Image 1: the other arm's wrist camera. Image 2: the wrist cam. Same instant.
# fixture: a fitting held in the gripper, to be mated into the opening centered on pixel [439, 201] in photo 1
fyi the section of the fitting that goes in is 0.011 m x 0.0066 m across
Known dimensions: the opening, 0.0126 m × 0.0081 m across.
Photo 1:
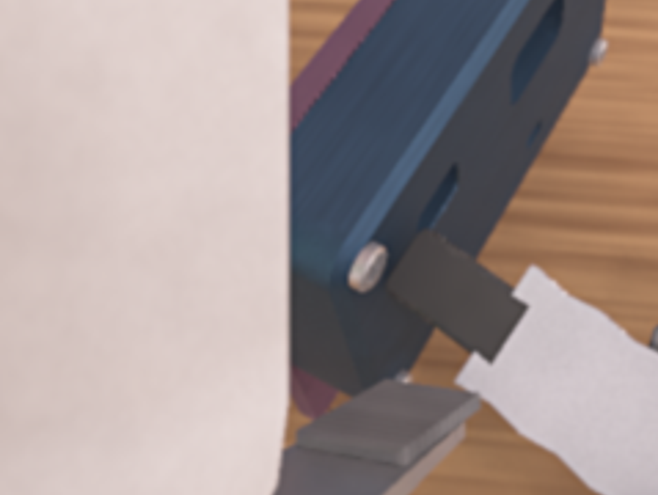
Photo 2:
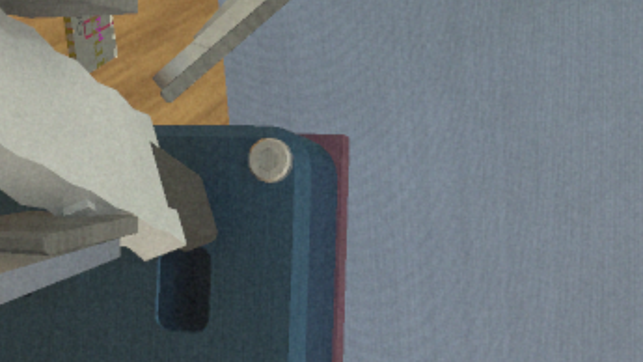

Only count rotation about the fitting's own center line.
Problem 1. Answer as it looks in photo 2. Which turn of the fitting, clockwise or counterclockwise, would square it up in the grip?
clockwise
